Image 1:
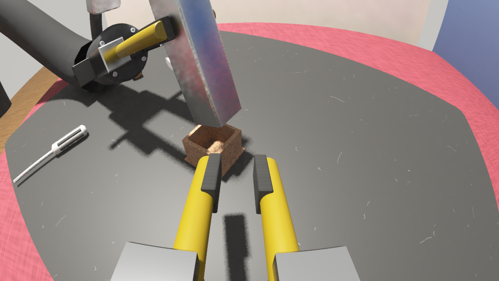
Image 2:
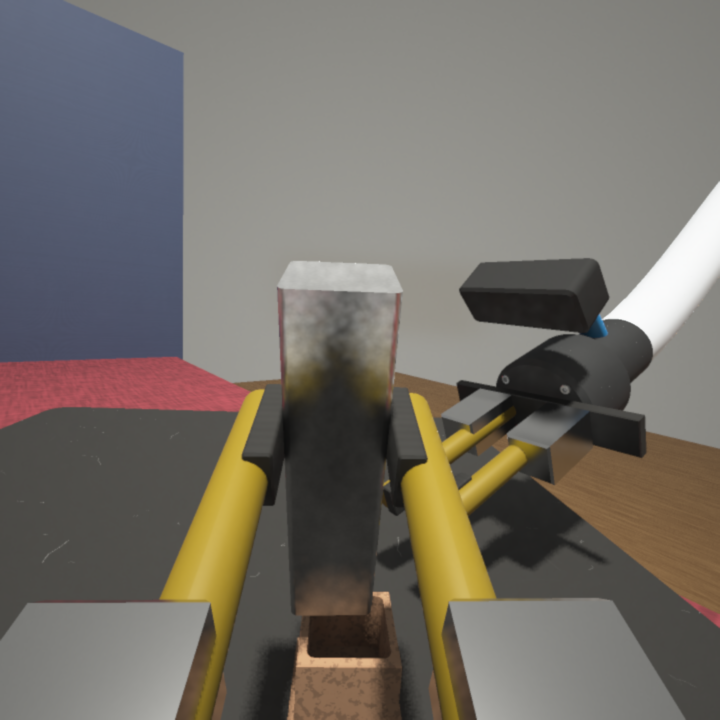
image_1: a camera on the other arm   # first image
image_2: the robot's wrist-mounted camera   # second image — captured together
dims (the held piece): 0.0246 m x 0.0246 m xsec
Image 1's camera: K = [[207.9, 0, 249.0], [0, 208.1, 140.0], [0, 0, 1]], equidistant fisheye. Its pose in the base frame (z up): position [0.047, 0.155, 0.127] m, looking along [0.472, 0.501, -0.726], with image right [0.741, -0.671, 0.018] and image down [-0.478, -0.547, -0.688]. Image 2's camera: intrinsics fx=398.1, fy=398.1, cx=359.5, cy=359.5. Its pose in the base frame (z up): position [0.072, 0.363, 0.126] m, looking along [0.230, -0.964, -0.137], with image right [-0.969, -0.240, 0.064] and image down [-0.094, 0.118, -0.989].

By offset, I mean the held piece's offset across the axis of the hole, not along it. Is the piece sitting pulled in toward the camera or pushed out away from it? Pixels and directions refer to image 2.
Pushed out away from the camera, 2.6 mm.

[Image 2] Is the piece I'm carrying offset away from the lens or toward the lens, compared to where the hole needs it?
It's offset away from the lens.

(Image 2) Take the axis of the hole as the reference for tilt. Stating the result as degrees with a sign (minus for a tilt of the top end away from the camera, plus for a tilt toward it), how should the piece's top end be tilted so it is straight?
-18°

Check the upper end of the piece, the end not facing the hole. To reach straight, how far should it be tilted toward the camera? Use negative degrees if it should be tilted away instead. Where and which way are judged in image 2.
-18°

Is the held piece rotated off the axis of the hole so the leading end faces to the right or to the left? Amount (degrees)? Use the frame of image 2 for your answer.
right, 1 deg

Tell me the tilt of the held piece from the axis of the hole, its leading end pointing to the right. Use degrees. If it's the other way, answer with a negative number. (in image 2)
+1

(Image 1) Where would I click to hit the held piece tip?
(218, 115)

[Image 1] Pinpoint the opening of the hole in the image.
(211, 134)

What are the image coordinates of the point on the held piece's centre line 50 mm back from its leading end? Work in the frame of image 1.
(193, 44)

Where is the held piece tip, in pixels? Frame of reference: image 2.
(332, 577)

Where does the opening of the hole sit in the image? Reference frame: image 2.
(348, 623)

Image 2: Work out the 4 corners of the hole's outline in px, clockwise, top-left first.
(311, 595), (382, 596), (391, 658), (306, 657)

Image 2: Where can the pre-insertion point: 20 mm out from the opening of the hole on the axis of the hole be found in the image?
(351, 568)

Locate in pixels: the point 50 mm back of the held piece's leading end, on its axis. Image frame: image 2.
(335, 457)

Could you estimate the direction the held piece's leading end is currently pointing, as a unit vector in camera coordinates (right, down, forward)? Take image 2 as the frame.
[-0.05, 0.90, 0.44]

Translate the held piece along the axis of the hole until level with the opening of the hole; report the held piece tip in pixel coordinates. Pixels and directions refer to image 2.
(329, 616)

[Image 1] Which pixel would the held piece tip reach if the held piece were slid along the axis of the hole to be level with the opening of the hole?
(219, 131)

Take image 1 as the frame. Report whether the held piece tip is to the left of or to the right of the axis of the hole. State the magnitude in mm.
right, 6.2 mm

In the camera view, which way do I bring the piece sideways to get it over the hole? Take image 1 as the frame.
To the left

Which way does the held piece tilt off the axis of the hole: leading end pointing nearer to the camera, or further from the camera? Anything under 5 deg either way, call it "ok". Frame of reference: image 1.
nearer

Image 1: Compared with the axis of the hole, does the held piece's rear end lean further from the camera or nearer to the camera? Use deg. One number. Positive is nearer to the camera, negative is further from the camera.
-14
